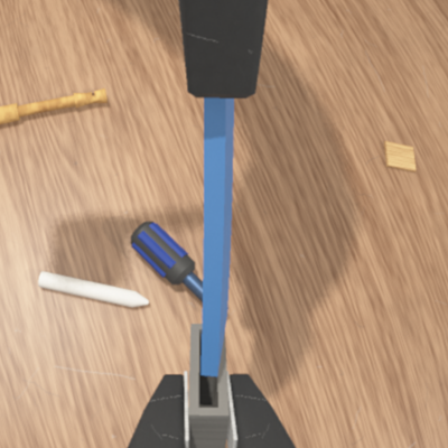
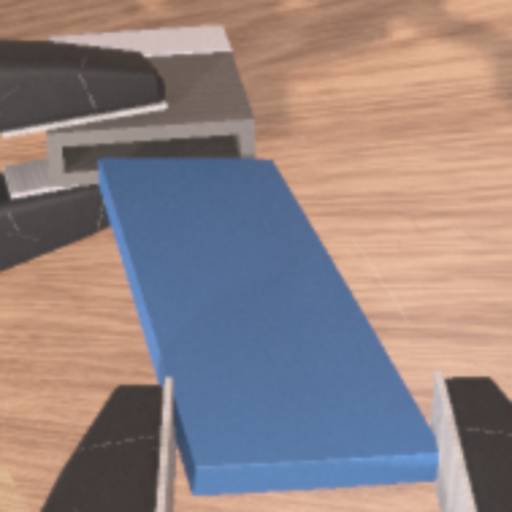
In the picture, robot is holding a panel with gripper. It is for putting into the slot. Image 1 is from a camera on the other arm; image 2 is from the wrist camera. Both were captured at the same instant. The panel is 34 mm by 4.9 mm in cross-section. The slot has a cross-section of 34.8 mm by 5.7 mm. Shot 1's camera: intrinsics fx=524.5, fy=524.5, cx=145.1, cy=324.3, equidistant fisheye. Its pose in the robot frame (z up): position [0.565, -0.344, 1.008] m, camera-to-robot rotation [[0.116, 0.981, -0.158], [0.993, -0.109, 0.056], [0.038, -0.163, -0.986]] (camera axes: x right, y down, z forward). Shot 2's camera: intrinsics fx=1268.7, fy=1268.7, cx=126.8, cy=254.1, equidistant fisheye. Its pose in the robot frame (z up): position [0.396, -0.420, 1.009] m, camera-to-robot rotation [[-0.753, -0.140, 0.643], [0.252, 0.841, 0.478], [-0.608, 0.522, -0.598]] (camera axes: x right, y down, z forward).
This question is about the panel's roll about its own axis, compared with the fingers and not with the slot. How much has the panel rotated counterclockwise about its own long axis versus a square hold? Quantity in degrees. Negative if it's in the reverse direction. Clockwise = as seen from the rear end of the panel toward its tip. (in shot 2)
-7
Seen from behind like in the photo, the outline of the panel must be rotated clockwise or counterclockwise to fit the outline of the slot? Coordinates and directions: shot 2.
counterclockwise
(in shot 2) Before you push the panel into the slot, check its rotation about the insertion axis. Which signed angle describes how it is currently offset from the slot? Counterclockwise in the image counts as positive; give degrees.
-7°
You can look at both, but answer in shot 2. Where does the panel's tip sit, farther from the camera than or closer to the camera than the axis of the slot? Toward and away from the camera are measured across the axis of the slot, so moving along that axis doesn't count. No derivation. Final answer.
farther
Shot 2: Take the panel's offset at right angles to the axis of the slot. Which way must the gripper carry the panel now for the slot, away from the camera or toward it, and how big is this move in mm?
Toward the camera, 2.8 mm.
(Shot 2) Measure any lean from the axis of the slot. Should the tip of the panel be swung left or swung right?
It should be swung right.
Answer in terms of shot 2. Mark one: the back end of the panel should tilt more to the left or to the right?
left
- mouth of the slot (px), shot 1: (208, 365)
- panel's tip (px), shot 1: (215, 342)
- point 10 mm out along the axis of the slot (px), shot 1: (209, 341)
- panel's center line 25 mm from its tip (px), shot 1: (217, 272)
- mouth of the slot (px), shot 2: (151, 153)
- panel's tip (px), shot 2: (185, 169)
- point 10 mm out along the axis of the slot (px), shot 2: (155, 175)
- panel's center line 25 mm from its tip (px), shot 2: (212, 228)
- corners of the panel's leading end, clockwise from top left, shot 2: (99, 158), (271, 158), (269, 181), (98, 181)
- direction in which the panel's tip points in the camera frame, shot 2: [-0.15, -0.47, 0.87]
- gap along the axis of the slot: 4.1 mm
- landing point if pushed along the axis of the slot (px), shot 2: (184, 161)
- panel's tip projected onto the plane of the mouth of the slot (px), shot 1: (214, 352)
